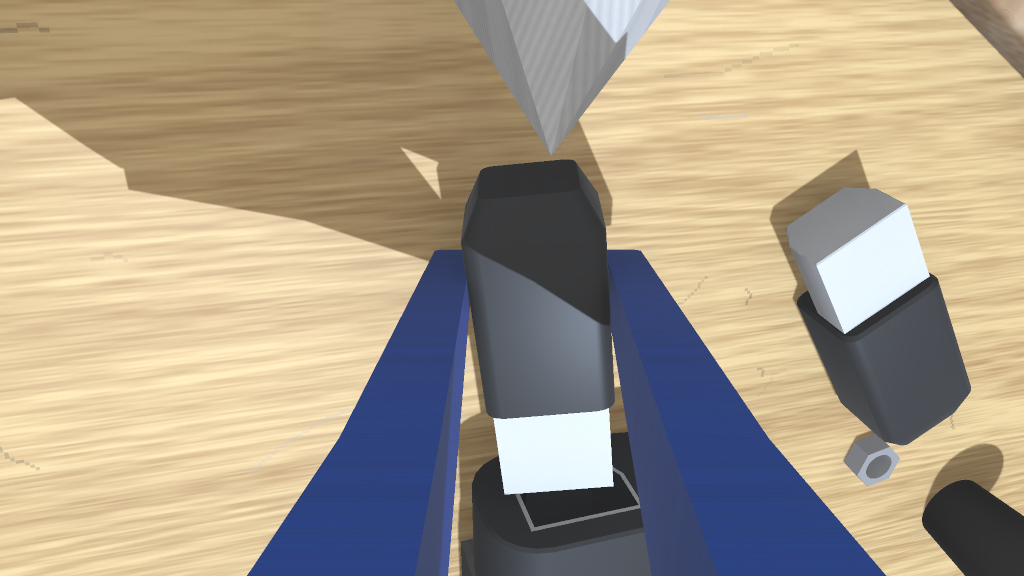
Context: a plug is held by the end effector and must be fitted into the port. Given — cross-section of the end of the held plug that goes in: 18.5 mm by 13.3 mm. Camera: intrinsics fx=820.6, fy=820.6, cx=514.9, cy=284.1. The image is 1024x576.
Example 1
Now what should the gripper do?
Tilt the plug's rear end 6° right and 3° away from the camera, pivoting on its tip. Turn it 17° counterclockwise, as seen from its rear end. Move the plug 3.0 mm right and 2.2 mm toward the camera. Then guide it straight in.
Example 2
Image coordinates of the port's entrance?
(573, 489)
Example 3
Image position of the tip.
(557, 464)
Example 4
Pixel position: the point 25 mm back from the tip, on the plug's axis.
(545, 346)
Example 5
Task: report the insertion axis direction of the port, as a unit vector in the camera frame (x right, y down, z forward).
[0.00, 0.89, 0.45]
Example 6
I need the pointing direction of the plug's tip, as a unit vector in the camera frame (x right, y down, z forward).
[0.10, 0.87, 0.48]
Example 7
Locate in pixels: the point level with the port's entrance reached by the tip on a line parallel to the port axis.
(556, 480)
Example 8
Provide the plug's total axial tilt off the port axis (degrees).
6°
